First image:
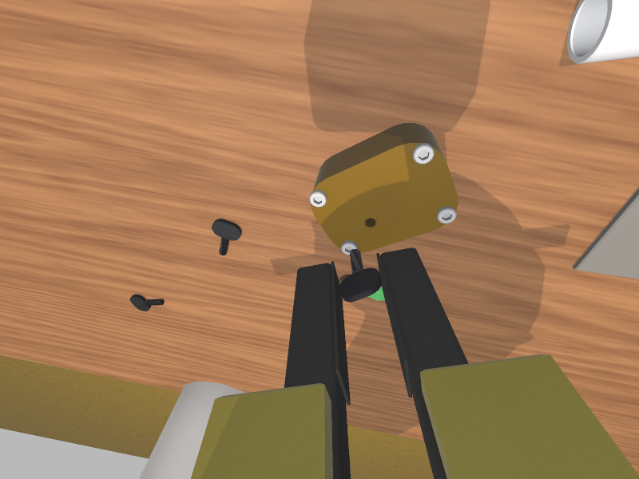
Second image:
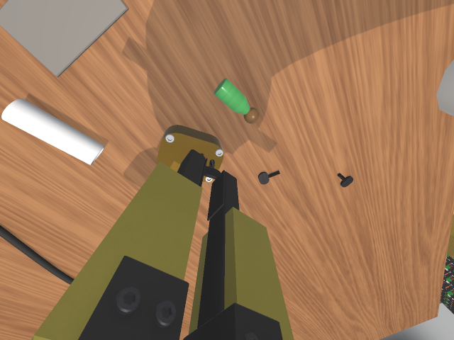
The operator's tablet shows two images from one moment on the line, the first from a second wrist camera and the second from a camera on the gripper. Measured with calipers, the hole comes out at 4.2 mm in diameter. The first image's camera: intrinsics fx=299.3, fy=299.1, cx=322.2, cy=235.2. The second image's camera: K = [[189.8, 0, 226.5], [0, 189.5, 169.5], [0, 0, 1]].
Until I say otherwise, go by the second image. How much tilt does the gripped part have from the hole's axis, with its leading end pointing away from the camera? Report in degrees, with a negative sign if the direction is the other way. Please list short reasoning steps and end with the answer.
If it were straight, the gripped part would be seen about 28° from end-on
It's seen about 26° from end-on
Its back end leans 28 - 26 = 2° closer to the camera, so its leading end points farther from the camera
Final answer: 2
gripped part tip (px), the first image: [355, 253]
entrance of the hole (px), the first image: [370, 223]
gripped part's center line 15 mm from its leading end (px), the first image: [359, 280]
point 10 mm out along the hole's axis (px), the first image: [370, 239]
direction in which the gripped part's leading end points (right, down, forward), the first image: [0.00, -0.54, 0.84]
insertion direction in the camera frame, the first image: [0.13, -0.61, 0.78]
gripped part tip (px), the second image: [212, 161]
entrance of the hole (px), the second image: [201, 155]
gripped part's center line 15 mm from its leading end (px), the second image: [210, 171]
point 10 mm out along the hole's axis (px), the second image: [201, 161]
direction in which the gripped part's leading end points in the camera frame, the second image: [0.00, -0.47, 0.88]
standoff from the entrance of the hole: 11.2 mm
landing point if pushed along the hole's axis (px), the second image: [211, 155]
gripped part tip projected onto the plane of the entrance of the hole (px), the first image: [356, 234]

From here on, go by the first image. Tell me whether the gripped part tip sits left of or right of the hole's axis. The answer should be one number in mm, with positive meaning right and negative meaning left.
-5.2

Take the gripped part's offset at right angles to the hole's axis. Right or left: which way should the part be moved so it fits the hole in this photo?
right
